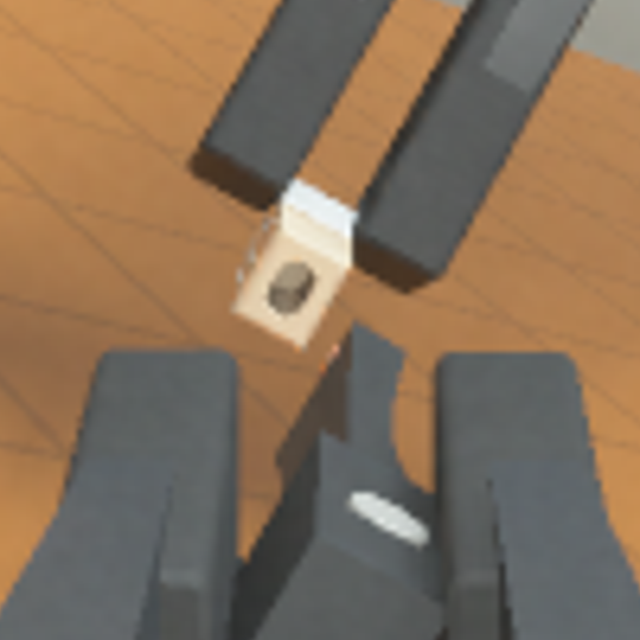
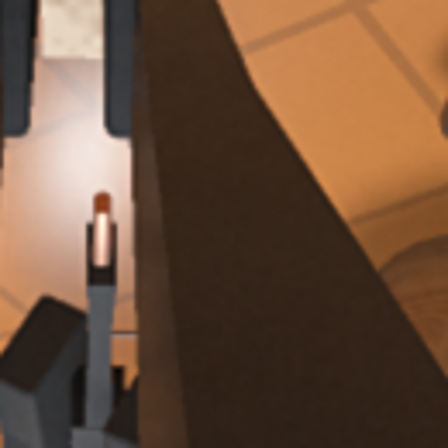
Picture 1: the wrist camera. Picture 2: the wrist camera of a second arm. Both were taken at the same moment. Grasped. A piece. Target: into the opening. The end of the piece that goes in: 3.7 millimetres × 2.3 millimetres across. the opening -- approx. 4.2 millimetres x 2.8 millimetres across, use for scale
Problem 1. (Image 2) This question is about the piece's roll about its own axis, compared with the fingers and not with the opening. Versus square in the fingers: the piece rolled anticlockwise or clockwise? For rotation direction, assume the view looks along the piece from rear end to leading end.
Clockwise
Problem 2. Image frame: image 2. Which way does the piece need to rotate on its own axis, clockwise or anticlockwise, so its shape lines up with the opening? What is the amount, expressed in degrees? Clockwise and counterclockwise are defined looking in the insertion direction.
Unclear from this view: probably between 24 degrees clockwise and 7 degrees anticlockwise. I'd look again from closer, or from another side.
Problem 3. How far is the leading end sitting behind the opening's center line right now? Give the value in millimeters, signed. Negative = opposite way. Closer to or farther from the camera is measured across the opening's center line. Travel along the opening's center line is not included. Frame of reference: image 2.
-2
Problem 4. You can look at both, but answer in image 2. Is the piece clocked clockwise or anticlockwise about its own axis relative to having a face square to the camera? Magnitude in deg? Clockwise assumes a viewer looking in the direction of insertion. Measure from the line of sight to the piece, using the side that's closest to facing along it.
Hard to tell from this view: somewhere between 30 degrees clockwise and 4 degrees anticlockwise. A closer look or another angle would help.
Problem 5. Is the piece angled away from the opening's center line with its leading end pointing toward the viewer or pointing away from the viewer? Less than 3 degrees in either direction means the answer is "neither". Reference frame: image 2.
neither
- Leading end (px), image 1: [341, 368]
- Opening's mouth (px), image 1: [291, 288]
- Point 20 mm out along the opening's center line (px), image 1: [283, 347]
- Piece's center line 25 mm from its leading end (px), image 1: [337, 467]
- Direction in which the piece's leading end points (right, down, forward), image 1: [-0.02, -0.21, 0.98]
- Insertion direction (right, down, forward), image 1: [-0.02, -0.21, 0.98]
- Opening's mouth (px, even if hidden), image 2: [72, 35]
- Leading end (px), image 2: [102, 203]
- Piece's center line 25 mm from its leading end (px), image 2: [100, 325]
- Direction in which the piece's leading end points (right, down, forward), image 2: [0.01, -0.79, -0.61]
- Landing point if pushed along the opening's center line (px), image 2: [105, 47]
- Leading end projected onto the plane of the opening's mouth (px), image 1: [344, 290]
